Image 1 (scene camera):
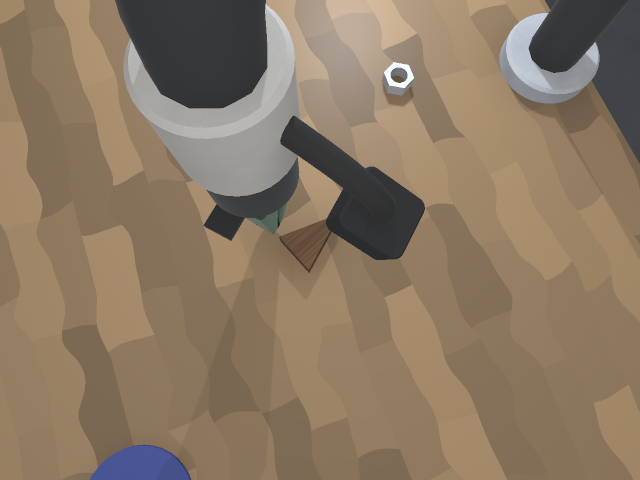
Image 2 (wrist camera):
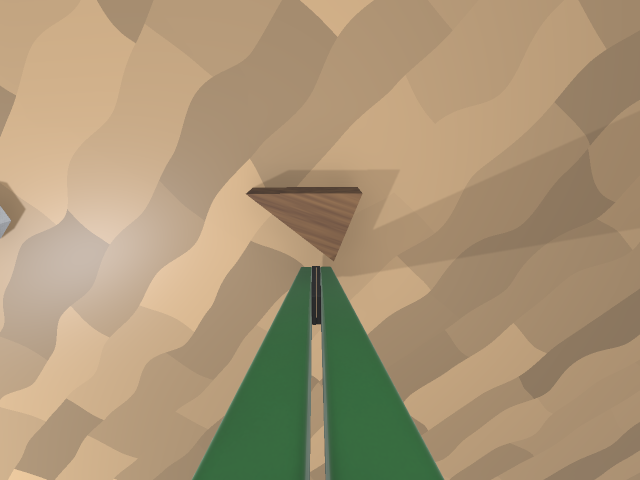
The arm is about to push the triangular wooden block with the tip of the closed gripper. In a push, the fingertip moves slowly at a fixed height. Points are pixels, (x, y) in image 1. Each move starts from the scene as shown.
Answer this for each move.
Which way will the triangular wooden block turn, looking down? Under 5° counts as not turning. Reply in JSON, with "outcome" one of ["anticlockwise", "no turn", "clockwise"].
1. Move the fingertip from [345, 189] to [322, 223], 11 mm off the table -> {"outcome": "clockwise"}
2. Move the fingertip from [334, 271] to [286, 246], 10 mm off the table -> {"outcome": "clockwise"}
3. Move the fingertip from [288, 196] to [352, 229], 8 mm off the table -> {"outcome": "clockwise"}
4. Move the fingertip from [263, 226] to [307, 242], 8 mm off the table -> {"outcome": "anticlockwise"}
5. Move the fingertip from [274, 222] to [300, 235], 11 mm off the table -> {"outcome": "anticlockwise"}
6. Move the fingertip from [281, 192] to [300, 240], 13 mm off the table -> {"outcome": "anticlockwise"}
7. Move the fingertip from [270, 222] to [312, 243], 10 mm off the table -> {"outcome": "anticlockwise"}
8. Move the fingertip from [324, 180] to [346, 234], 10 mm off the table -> {"outcome": "clockwise"}
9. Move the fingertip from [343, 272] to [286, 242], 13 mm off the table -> {"outcome": "clockwise"}
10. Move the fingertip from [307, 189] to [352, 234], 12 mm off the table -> {"outcome": "clockwise"}
